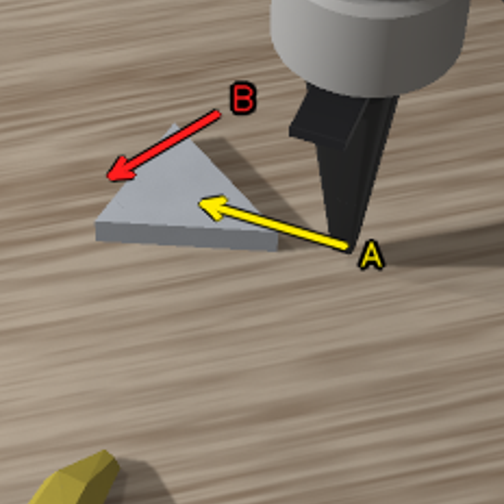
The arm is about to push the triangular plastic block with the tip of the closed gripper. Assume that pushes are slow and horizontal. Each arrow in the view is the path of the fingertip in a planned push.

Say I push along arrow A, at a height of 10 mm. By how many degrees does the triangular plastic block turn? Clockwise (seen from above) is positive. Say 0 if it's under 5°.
26
